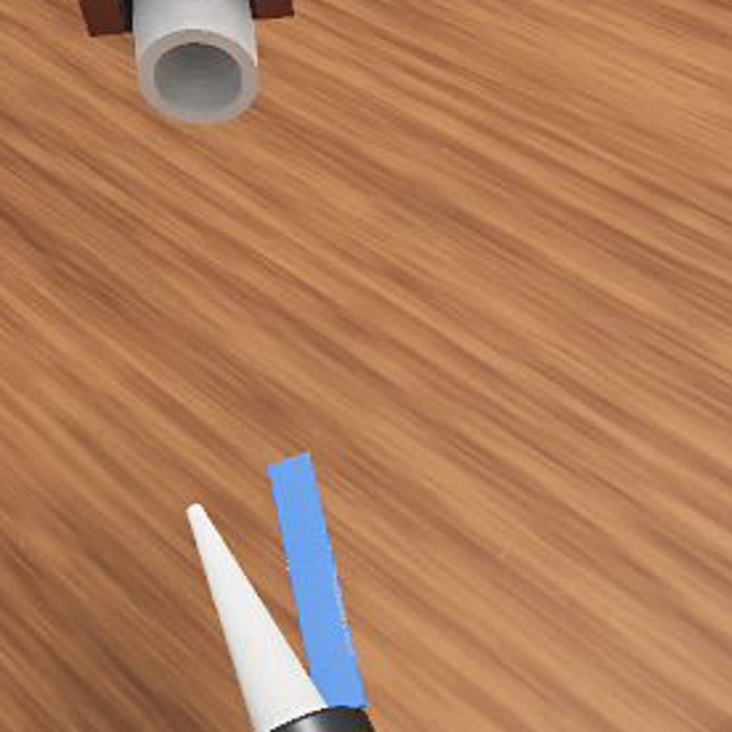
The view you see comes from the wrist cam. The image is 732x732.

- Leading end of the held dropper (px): (193, 509)
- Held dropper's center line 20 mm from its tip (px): (250, 631)
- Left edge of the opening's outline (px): (153, 78)
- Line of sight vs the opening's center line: 46°
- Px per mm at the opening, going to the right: 7.1
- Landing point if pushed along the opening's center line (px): (168, 139)
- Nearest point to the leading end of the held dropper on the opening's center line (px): (228, 466)
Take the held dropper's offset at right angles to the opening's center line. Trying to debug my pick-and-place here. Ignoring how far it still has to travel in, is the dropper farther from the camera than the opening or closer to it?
Farther
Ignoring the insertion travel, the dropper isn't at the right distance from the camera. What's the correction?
Bring it closer to the camera.
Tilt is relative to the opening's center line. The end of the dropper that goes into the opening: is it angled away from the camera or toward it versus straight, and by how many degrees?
Away from the camera, 4°
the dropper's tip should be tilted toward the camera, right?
yes
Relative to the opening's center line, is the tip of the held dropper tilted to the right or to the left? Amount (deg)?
Left, 18°
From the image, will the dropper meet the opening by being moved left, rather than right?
No
